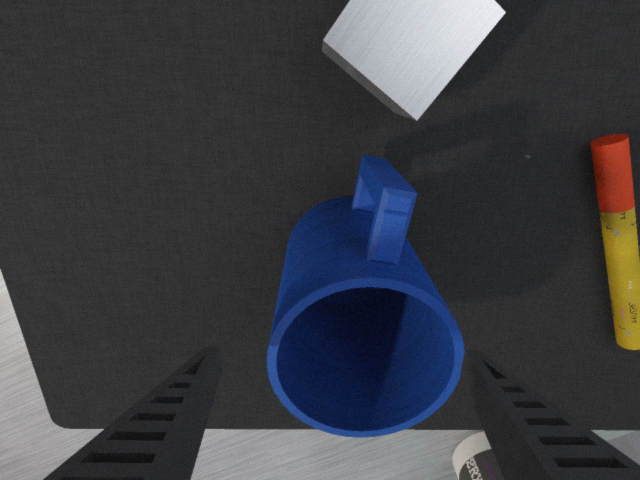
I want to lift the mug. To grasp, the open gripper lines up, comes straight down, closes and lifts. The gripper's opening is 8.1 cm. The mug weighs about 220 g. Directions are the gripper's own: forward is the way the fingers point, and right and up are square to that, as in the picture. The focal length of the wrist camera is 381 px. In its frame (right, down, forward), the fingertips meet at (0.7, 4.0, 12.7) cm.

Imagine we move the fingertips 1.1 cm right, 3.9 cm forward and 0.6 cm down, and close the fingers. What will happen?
It's held firmly, and lifts cleanly.
